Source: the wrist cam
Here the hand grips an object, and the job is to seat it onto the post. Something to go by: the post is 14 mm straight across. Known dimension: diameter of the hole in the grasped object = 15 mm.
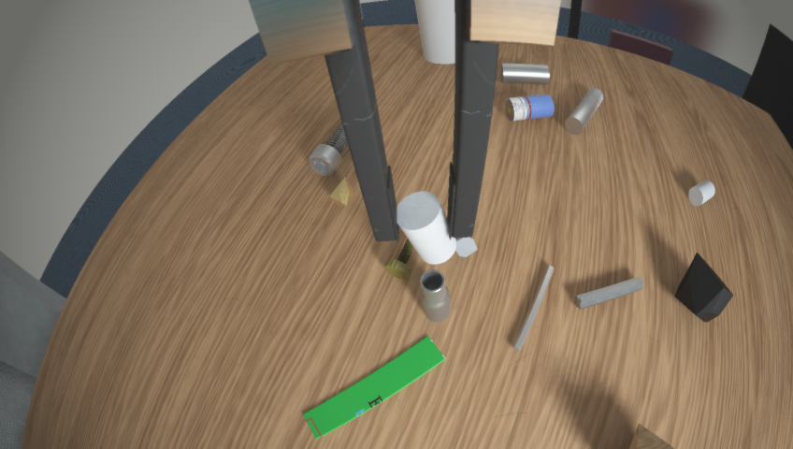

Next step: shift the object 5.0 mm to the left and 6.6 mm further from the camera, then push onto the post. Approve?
No. That move goes the wrong way. Swing the object's top 12° to the right, pivoting on its lower end. Move the object 5.0 mm to the left and 6.6 mm nearer to the camera. Then guide it straight on.
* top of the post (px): x=432, y=280
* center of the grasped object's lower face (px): x=437, y=246
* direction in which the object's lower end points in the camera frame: [0.37, 0.53, 0.76]
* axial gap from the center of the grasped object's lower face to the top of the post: 24.4 mm
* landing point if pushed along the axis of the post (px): x=439, y=268
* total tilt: 12°
